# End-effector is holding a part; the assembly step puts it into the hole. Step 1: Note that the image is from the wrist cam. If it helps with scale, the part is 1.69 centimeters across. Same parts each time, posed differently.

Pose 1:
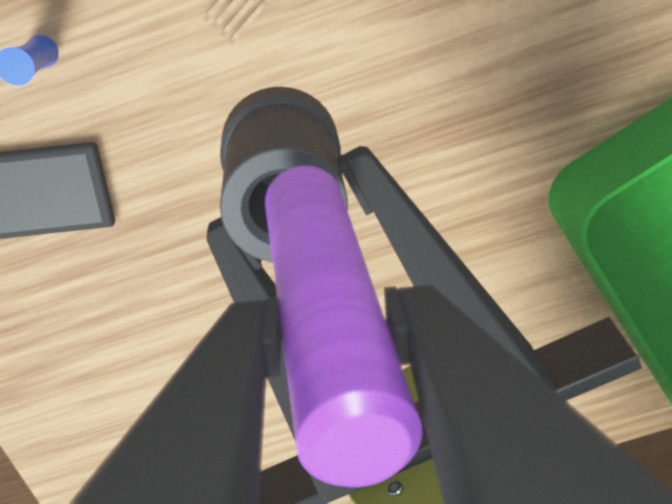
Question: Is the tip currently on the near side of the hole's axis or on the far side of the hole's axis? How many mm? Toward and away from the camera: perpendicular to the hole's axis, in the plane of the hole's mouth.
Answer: Near side, 7.1 mm

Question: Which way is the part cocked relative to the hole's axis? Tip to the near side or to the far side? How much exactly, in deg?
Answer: 0.0°

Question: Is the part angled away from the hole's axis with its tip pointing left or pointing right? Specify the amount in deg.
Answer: Left, 2.7°

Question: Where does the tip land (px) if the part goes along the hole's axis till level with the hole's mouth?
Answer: [300, 180]

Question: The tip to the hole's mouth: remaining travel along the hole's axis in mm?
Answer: 9.5 mm

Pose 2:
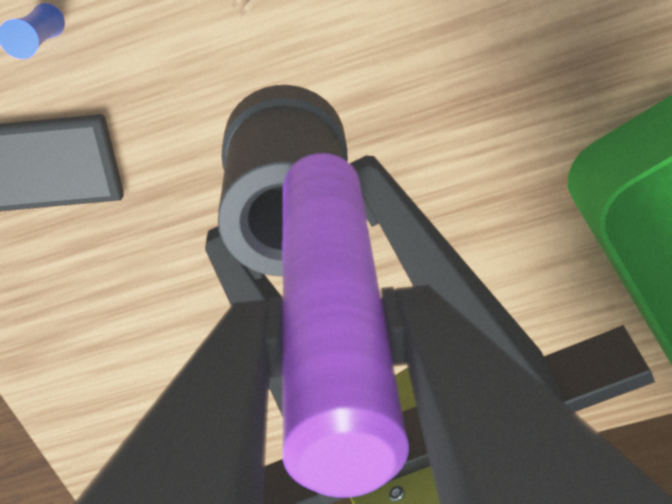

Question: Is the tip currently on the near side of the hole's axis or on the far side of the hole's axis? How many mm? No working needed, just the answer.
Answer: Near side, 9.8 mm

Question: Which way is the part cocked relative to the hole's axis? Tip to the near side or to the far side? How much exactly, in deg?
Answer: 0.0°

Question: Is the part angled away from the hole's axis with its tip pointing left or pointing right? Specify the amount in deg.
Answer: 0.0°

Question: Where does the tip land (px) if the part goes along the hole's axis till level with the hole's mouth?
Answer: [321, 183]

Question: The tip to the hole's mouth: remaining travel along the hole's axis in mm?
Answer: 0.2 mm

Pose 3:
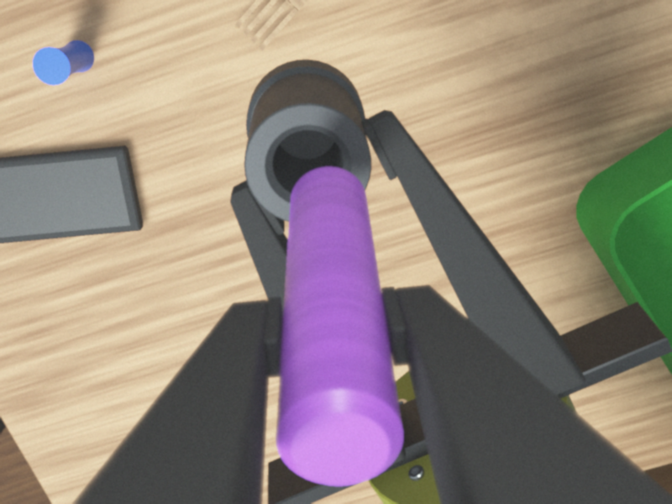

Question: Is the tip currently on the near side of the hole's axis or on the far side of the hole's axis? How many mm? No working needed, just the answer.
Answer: Far side, 2.7 mm

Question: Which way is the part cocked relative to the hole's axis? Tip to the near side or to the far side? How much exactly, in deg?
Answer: Near side, 2.6°

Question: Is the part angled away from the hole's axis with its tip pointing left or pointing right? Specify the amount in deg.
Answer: Right, 1.4°

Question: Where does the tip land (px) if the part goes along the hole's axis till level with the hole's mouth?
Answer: [326, 176]

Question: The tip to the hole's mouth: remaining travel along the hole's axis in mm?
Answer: 14.5 mm

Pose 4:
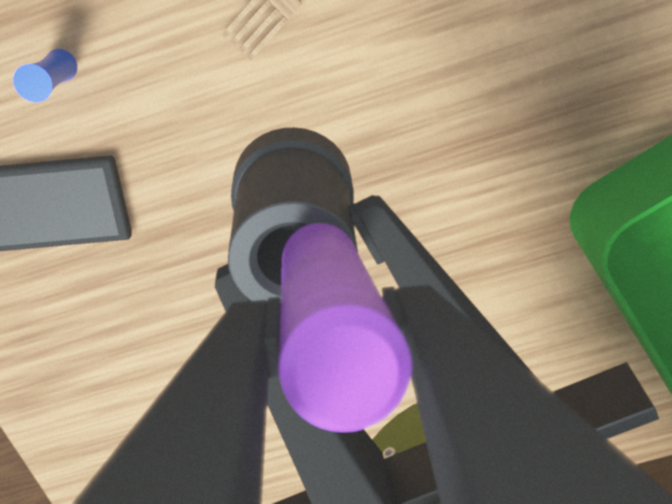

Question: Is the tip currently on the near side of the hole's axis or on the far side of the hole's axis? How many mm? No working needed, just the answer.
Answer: Near side, 1.9 mm

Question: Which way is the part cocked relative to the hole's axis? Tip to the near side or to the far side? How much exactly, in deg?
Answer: Far side, 20.2°

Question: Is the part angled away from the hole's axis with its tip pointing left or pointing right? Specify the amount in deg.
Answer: Left, 1.1°

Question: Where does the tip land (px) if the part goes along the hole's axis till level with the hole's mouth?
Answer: [318, 253]

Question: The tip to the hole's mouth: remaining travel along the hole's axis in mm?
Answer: 2.4 mm

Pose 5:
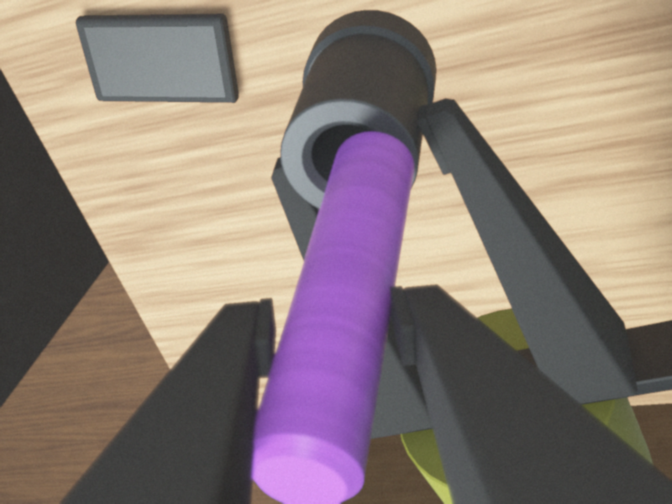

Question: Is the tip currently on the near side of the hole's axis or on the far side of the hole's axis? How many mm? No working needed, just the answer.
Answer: Near side, 3.0 mm

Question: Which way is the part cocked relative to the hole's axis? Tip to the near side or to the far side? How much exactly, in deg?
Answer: Near side, 0.9°

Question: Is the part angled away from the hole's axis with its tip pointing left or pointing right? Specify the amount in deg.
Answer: Right, 0.6°

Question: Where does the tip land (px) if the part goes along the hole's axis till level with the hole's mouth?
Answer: [376, 157]

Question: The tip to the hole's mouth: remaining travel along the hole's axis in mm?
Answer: 1.1 mm

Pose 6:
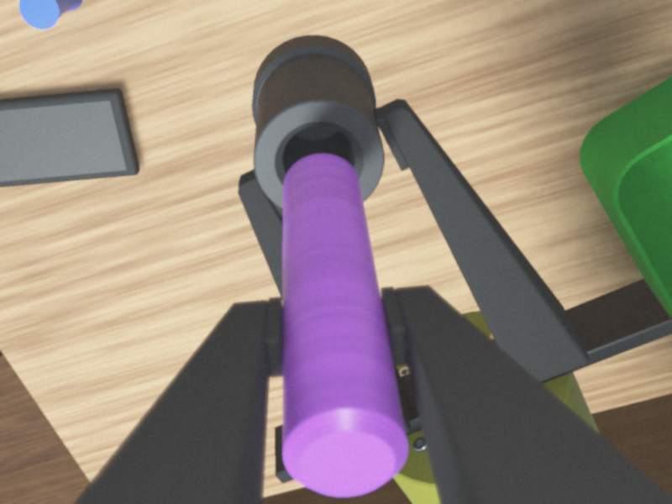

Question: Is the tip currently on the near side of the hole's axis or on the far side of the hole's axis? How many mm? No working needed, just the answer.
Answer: 0.0 mm

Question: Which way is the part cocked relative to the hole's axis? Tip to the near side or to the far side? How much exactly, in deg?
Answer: 0.0°

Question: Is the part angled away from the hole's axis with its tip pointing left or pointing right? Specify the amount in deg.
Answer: 0.0°

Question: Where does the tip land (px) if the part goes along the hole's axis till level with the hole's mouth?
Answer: [319, 163]

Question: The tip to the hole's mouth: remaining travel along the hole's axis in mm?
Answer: 10.3 mm
